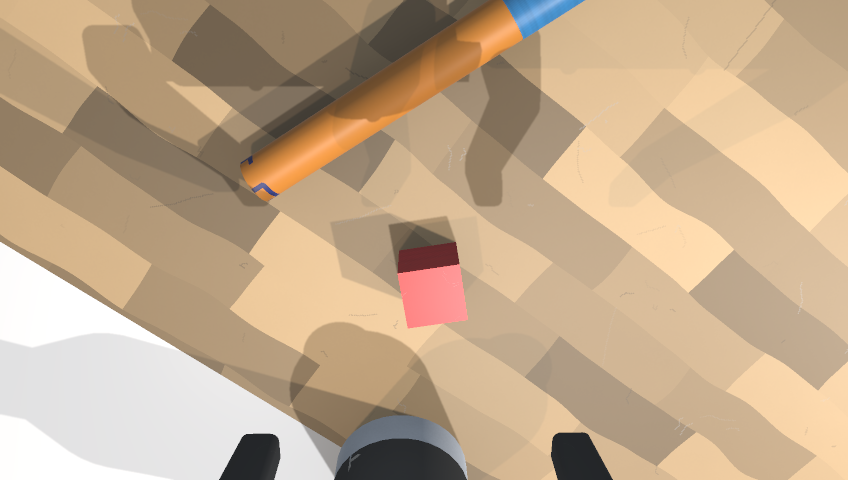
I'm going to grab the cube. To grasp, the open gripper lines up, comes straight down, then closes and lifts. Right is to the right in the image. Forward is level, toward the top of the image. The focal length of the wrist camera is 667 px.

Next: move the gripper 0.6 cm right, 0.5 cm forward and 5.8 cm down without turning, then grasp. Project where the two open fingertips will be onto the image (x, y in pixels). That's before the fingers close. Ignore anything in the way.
(329, 323) and (537, 323)

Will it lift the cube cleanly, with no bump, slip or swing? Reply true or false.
false
